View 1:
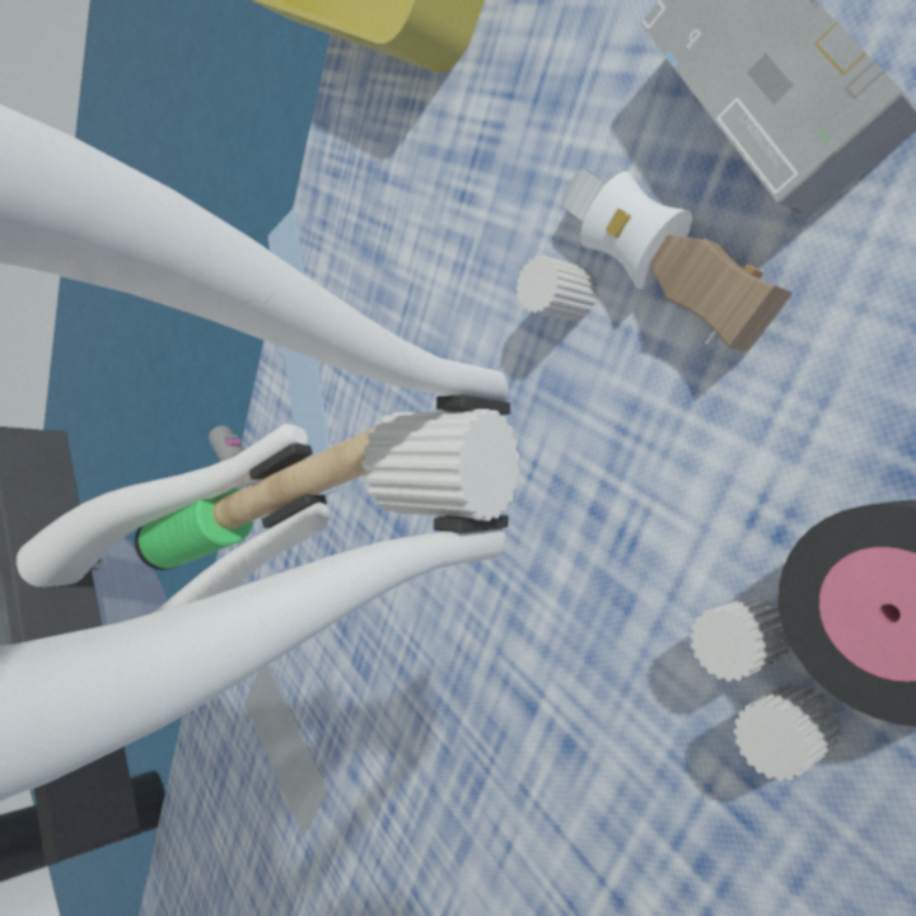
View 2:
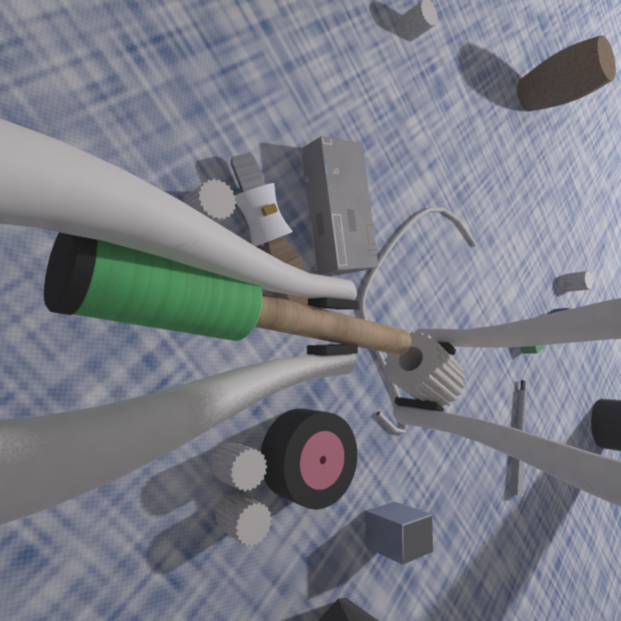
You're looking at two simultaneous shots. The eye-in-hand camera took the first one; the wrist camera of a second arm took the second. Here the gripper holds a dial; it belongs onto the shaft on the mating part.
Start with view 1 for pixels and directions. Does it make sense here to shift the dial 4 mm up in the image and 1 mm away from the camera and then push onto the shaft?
No. Tilt the dial's tail end 17 degrees up in the image, pivoting on its leading end. Then make that move, and slide it straight on.
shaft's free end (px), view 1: (376, 448)
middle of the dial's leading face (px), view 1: (397, 463)
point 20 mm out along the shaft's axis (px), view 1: (455, 413)
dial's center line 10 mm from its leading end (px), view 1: (443, 463)
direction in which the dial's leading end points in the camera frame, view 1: [-0.81, -0.01, 0.59]
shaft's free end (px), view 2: (400, 342)
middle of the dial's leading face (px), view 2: (410, 358)
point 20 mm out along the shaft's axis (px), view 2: (439, 350)
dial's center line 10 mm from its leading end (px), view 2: (425, 371)
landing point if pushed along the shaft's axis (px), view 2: (400, 356)
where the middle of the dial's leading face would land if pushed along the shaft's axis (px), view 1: (379, 470)
